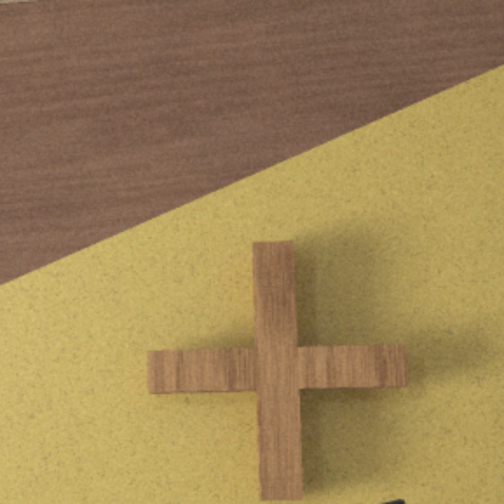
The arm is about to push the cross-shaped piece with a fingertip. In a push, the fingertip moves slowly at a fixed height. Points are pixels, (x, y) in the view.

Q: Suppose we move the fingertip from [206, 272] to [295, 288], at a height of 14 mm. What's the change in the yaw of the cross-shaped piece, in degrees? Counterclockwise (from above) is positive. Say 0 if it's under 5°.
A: -25
